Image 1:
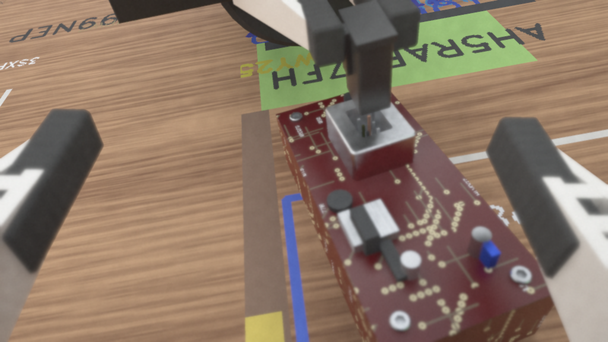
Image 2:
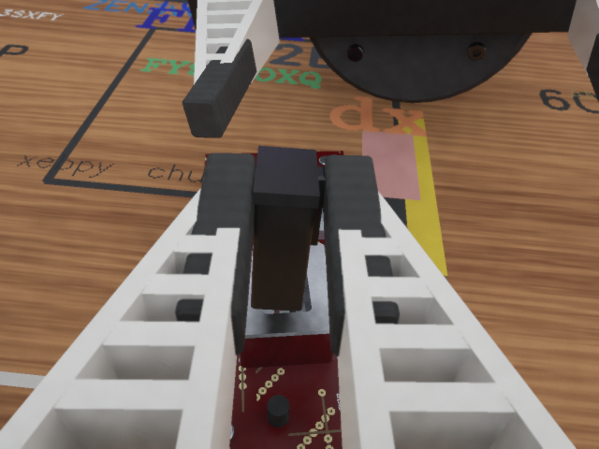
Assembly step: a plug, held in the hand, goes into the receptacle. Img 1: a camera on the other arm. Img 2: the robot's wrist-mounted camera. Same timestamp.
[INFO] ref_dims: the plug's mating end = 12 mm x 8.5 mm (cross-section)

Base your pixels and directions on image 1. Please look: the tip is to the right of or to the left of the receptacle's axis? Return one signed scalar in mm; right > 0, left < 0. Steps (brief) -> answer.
Tip at [368, 96], receptacle at [368, 119]
Gap along the axis ≈ 4.5 mm
Pushed straight in, it lands at [368, 110]
Its miss has a component of 0.4 px right
Scale that way ≈ 3.76 px/mm
Offset = 0.4 / 3.76 = 0.1 mm
=> 0.1
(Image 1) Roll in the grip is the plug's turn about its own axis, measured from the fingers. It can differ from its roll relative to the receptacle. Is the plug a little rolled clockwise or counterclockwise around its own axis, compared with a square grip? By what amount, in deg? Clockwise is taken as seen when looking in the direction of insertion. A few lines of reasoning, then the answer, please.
Across its tip, its midline runs from [352, 101] to [383, 92]
Square in the fingers, that would run from [352, 101] to [383, 92]
So it's rolled about 0°
=> 0 degrees
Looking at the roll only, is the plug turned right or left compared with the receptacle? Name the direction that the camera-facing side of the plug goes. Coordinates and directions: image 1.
Left
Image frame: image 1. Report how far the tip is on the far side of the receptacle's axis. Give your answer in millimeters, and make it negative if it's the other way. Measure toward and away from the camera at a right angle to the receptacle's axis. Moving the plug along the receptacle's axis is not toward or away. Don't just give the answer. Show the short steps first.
Image 1: tip at [368, 96], receptacle at [368, 119]
Image 2: tip at [277, 286], receptacle at [284, 285]
Let g be the gap along the axis, d the offset away from image 1's camera, and s the offset to the right in image 1
s ≈ 0.1 mm
In image 1 it looks 6.0 mm out along the axis: 0.78 g + 0.63 d = 6.0
In image 2 it looks -0.2 mm out along the axis: 0.62 g - 0.75 d + 0.23 s = -0.2
Solving: g = 4.5 mm, d = 4.0 mm
=> 4.0
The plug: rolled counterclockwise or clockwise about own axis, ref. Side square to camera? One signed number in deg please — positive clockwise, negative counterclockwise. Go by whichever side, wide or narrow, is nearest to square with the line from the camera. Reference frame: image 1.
-18
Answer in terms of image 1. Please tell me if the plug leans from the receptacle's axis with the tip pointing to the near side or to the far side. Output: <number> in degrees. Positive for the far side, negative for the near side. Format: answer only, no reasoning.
9
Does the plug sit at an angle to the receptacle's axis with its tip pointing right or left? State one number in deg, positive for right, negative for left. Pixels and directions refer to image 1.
0
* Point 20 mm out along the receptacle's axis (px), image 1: [366, 51]
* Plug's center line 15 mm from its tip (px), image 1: [367, 51]
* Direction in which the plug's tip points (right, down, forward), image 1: [0.14, 0.57, 0.81]
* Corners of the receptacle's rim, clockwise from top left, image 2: [259, 260], [305, 258], [312, 311], [262, 314]
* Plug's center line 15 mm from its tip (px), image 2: [283, 214]
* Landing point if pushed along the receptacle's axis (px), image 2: [277, 301]
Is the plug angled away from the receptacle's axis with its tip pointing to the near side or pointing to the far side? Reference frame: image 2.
Near side
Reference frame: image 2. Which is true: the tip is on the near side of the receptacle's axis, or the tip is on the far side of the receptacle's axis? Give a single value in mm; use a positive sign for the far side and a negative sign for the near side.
-3.8
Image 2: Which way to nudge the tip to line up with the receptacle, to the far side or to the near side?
Far side
